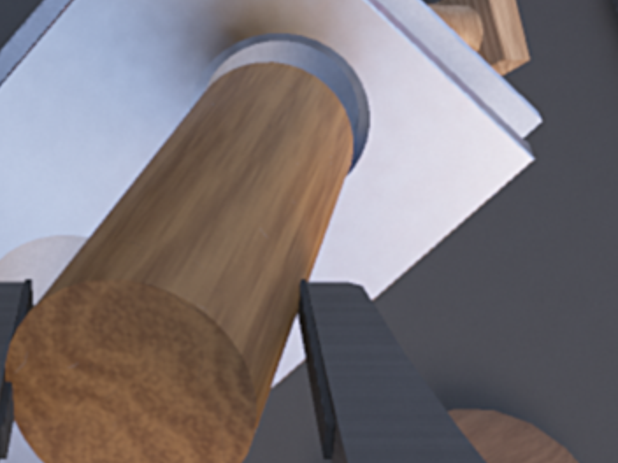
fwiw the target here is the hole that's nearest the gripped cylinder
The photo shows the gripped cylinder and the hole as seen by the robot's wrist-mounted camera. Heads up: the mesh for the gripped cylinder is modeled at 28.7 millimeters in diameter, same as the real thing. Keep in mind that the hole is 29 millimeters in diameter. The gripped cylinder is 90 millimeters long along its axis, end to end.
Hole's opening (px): (278, 122)
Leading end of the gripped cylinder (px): (269, 143)
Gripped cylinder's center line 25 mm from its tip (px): (241, 193)
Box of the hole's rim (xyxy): [199, 44, 358, 195]
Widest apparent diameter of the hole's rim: 160 px
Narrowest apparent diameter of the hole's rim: 150 px
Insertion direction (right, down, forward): [0.12, -0.46, 0.88]
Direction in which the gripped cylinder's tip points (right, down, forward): [0.25, -0.42, 0.87]
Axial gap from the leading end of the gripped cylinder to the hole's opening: 12.3 mm
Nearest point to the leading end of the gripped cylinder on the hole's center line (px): (276, 146)
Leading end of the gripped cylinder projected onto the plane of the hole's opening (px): (272, 119)
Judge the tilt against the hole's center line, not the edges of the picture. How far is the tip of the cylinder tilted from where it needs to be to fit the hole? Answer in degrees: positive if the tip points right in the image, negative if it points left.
+8°
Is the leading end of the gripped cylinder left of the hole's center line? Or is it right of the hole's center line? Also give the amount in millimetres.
1.1 mm left
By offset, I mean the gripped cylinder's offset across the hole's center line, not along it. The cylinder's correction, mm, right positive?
1.1 mm
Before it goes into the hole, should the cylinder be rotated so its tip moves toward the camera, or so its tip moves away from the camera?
It should be rotated so its tip moves toward the camera.
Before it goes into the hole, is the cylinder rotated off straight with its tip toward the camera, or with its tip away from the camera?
It's rotated with its tip away from the camera.
